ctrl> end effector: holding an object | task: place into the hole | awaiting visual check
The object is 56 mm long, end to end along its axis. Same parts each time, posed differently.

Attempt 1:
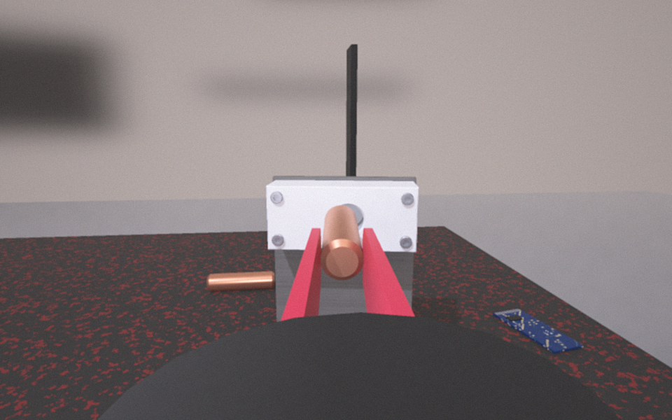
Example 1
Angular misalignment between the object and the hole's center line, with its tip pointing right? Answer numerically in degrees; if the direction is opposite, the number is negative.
-4
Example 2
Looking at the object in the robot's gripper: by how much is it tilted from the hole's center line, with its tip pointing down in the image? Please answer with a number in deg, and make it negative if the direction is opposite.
-2
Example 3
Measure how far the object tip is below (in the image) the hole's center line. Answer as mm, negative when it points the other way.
-3.2
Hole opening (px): [348, 220]

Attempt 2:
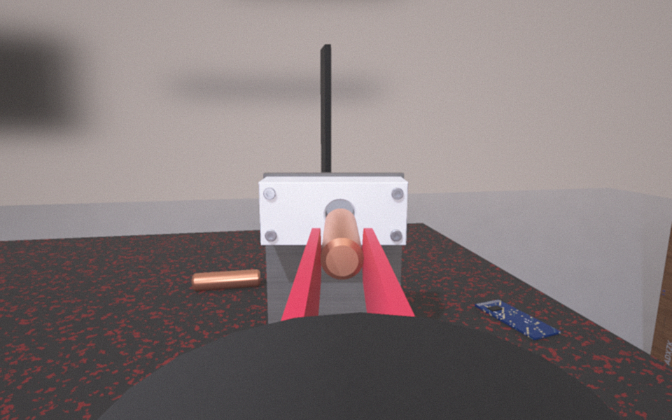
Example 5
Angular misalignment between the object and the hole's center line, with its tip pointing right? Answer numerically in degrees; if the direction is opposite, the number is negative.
0
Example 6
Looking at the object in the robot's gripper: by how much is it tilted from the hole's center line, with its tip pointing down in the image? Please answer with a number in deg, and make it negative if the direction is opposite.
0
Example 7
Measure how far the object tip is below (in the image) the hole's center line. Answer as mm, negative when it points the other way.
0.0
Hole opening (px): [340, 215]

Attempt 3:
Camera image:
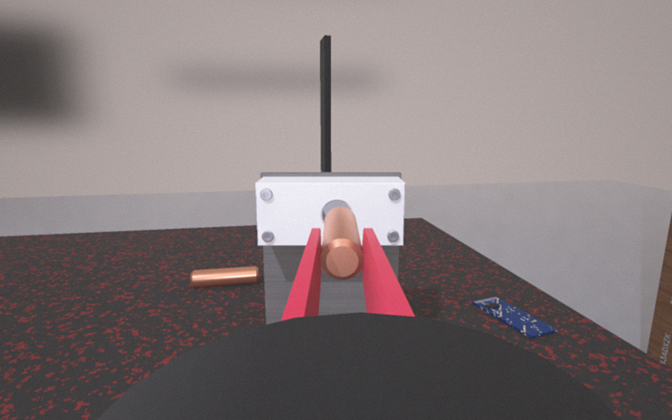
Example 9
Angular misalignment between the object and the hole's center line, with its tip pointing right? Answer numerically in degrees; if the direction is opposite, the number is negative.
0
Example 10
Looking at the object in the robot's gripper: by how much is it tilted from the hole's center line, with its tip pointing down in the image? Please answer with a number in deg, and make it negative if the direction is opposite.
0
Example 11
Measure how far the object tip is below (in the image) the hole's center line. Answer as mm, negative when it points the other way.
-1.7
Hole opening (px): [337, 215]

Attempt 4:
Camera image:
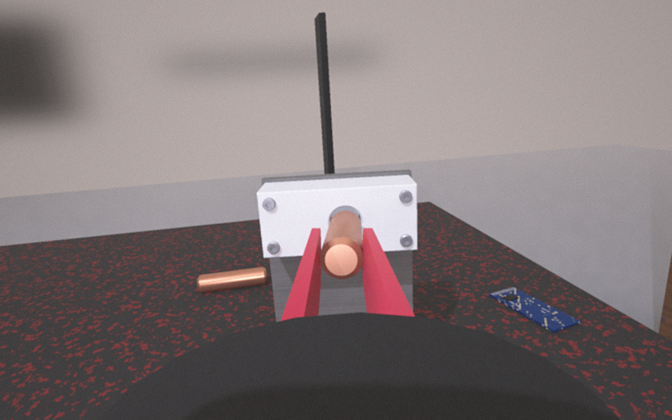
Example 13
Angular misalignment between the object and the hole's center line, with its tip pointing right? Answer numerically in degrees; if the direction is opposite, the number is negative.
3
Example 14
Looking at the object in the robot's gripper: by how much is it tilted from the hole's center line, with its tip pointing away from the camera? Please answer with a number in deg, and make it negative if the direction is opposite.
6
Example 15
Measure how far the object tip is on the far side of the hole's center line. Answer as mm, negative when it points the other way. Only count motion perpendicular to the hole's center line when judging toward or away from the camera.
-0.1
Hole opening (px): [345, 222]
